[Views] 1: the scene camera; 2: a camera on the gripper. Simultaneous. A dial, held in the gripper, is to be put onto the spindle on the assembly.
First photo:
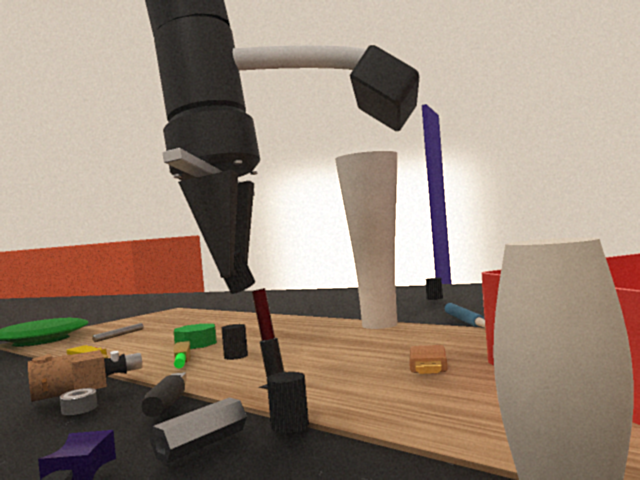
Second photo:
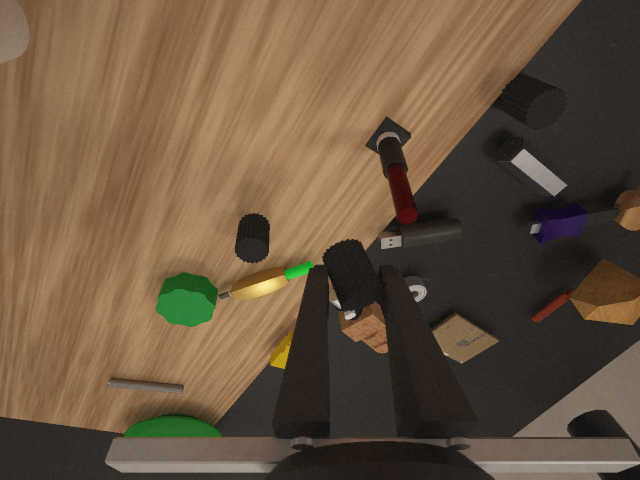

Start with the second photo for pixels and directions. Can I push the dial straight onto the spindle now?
Not yet. Tilt the dial's tail end 16 deg left and 13 deg towards the camera, pivoting on its leading end. Move the dial 2.71 cm right and 1.06 cm towards the camera. Then slide it straight on.
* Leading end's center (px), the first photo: (243, 287)
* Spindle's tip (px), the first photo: (258, 289)
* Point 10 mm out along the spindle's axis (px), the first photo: (255, 272)
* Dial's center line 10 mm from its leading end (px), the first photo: (236, 273)
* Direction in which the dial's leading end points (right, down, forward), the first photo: [0.39, 0.89, 0.21]
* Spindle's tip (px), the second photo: (407, 216)
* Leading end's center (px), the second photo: (342, 252)
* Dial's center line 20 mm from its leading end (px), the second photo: (360, 295)
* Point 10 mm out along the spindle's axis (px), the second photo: (412, 235)
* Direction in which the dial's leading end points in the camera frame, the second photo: [-0.32, -0.78, 0.53]
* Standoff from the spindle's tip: 0.37 cm
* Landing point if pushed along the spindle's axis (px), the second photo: (341, 245)
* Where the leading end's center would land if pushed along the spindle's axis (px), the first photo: (244, 293)
